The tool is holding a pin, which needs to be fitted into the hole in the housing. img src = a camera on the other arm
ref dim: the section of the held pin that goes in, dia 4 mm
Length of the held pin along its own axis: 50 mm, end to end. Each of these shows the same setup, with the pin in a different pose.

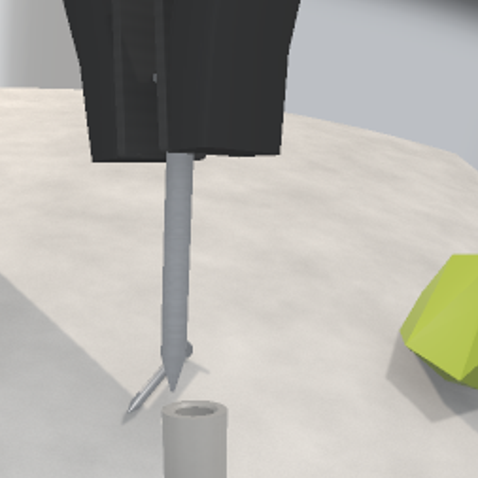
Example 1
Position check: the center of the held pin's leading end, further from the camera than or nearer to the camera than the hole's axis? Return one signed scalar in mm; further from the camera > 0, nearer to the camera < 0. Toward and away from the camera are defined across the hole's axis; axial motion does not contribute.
1.1
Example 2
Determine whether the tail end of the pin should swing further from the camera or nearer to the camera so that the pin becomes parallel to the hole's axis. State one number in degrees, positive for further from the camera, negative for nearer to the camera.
2
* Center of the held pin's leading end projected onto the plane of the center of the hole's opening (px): [172, 407]

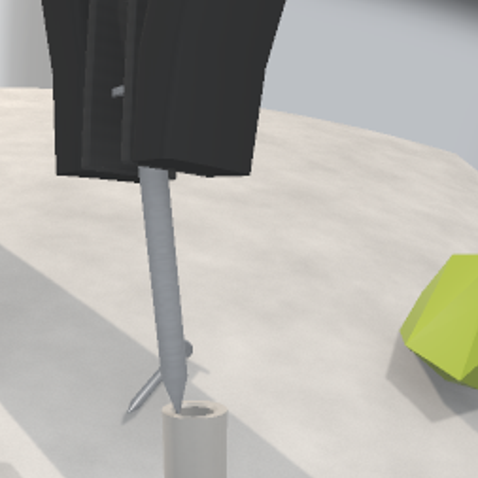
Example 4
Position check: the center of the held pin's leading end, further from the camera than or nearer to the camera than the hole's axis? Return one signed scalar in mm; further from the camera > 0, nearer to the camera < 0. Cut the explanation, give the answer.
-2.5
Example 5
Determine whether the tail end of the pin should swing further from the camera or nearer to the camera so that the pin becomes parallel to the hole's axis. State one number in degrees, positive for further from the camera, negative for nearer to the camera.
5
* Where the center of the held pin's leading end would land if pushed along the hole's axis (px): [178, 413]
